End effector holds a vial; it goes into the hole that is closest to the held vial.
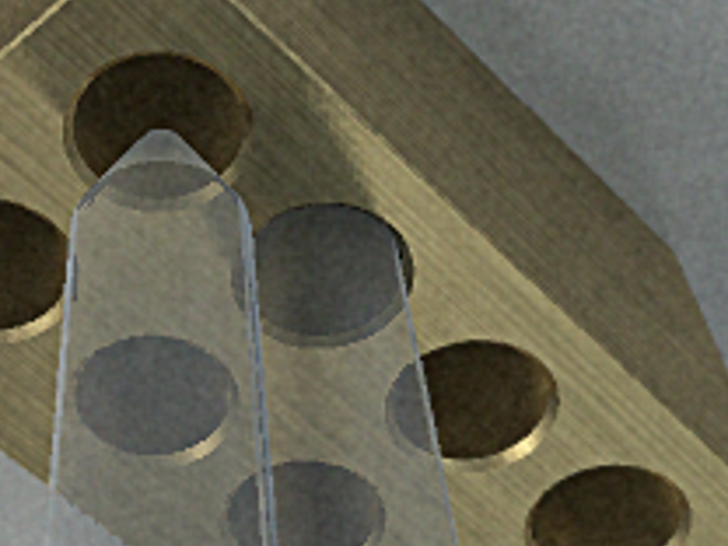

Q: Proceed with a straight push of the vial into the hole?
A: Yes. It's lined up and straight, so slide it straight in.
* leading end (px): (161, 146)
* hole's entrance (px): (158, 133)
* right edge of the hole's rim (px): (244, 133)
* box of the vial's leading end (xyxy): [140, 128, 181, 163]
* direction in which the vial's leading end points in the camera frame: [0.00, -0.48, 0.88]
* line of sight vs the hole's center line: 33°
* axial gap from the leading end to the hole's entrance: 2.4 mm
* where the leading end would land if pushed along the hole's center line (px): (161, 133)
